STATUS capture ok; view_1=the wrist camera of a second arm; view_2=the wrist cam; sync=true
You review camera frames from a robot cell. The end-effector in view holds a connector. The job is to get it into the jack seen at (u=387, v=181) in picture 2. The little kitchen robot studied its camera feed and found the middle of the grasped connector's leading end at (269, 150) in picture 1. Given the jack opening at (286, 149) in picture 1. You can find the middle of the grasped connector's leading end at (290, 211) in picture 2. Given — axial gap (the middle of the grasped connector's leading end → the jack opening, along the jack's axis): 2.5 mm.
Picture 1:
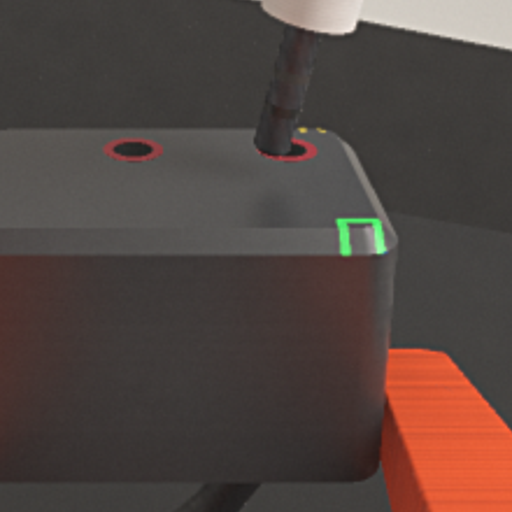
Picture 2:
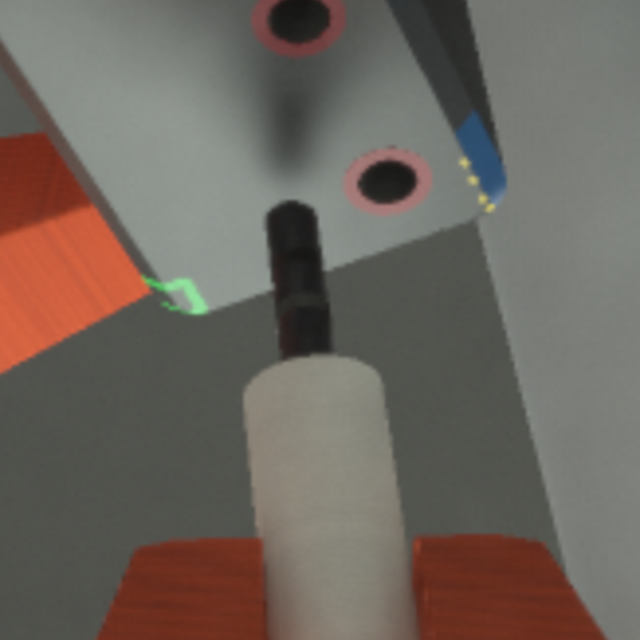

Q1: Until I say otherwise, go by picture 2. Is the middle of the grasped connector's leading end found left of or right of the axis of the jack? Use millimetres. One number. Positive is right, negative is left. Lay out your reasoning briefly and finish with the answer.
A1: Tip at (290, 211), jack at (387, 181)
Gap along the axis ≈ 2.5 mm
Pushed straight in, it lands at (287, 186)
Its miss has a component of 99.9 px left
Scale that way ≈ 14.79 px/mm
Offset = 99.9 / 14.79 = 6.8 mm
Final answer: -6.8
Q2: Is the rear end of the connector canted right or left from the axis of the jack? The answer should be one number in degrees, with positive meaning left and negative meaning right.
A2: -1
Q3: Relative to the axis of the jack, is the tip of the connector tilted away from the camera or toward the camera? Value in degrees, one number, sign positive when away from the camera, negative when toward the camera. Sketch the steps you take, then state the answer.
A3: Tip at (290, 211)
20 mm back along its center line: (323, 478)
If it were straight, that would be at (313, 439)
The difference has a component of 45.7 px away from the camera
At about 11.1 px/mm, that's 45.7 / 11.1 = 4.1 mm
Its rear end leans asin(4.1 / 20) = 12° that way, so its tip points toward the camera
Final answer: -12
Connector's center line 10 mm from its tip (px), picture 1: (296, 54)
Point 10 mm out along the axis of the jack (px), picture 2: (404, 285)
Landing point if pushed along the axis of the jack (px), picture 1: (268, 174)
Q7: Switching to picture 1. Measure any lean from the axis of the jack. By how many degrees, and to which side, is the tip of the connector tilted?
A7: 12° to the left
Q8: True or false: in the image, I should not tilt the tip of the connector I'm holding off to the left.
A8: True
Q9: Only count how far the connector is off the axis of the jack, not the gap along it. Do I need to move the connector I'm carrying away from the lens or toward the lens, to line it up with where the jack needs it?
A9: I need to move it away from the lens.
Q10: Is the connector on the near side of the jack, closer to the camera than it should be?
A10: Yes
